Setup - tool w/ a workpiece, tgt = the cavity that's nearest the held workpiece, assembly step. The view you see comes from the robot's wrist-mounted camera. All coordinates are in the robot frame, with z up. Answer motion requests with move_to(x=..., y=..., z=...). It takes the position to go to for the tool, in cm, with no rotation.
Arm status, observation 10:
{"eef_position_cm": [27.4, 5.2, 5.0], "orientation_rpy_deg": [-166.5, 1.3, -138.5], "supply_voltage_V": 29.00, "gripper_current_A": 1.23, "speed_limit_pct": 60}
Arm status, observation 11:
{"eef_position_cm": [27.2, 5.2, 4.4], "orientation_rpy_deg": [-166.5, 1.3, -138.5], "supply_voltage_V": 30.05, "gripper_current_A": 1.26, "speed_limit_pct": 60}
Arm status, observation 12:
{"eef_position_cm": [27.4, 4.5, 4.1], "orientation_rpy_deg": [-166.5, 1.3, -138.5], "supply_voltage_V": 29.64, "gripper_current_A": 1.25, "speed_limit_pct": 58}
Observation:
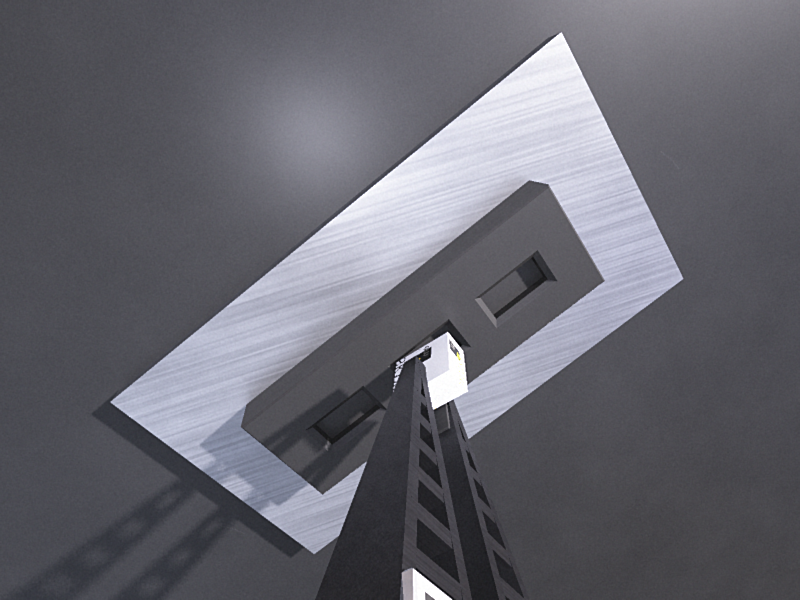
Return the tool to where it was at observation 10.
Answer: move_to(x=27.4, y=5.2, z=5.0)

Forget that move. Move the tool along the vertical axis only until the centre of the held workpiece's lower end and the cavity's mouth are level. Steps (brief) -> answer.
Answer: Now at [27.4, 4.5, 4.1]
Move by [0.0, 0.0, -0.3]
x: 27.4 + 0.0 = 27.4
y: 4.5 + 0.0 = 4.5
z: 4.1 - 0.3 = 3.8
Answer: move_to(x=27.4, y=4.5, z=3.8)
